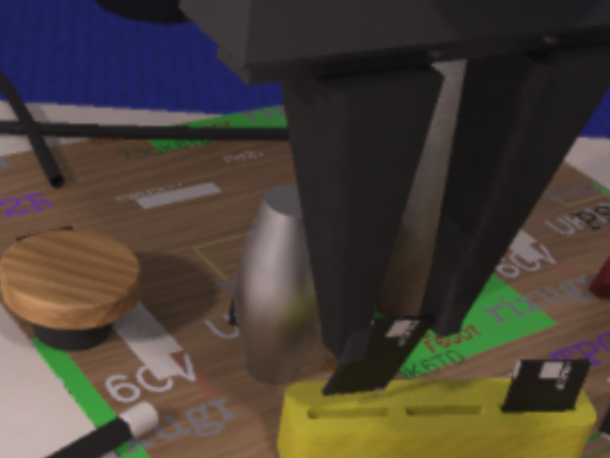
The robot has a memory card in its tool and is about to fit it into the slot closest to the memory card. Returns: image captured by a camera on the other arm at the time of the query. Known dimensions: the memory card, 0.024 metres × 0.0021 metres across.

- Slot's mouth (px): [348, 412]
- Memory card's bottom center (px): [353, 391]
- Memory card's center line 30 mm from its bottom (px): [401, 323]
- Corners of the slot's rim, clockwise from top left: [306, 409], [388, 407], [391, 416], [308, 418]
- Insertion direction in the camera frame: [-0.14, 0.73, 0.67]
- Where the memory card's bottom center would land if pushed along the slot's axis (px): [349, 410]
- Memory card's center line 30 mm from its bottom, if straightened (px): [370, 310]

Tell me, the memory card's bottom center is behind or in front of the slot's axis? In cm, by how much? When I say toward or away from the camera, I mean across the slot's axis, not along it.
Behind, 0.1 cm

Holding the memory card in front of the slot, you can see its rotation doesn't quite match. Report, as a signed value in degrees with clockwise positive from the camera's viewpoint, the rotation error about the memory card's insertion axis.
-20.0 degrees

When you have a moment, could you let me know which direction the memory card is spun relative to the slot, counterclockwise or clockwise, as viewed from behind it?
Counterclockwise
